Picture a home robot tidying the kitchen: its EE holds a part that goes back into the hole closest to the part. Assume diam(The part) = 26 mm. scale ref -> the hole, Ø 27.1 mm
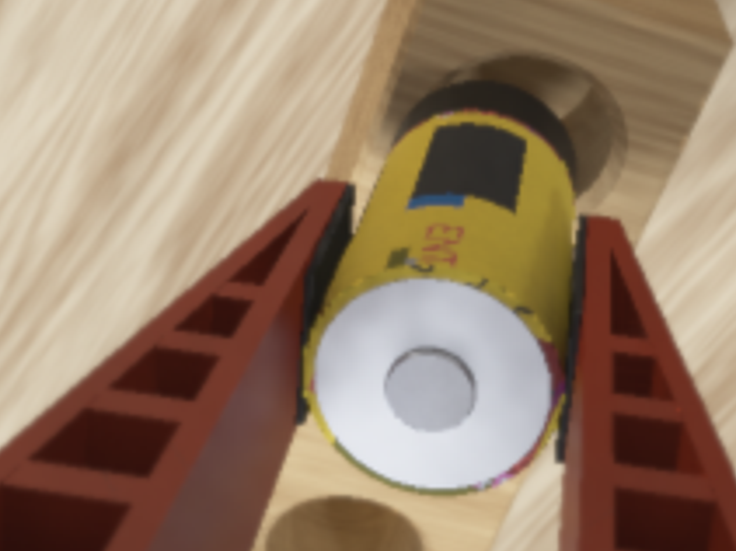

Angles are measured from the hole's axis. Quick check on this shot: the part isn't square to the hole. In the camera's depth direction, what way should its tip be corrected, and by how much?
Toward the camera, 8.7°
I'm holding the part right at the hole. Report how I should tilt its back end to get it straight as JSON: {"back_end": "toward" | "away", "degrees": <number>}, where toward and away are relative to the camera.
{"back_end": "away", "degrees": 8.7}
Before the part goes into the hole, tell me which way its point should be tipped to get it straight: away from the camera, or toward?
Toward
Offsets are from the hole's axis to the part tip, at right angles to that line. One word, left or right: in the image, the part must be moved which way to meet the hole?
right
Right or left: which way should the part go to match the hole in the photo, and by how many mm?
Right, 4.9 mm
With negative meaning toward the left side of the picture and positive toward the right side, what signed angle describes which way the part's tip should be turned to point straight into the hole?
-5.8°
